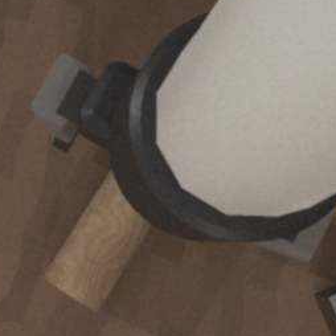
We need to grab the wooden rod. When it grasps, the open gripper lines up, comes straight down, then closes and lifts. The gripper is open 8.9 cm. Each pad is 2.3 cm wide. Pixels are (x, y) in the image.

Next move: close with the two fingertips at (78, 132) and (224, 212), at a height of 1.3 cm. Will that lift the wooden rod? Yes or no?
Yes
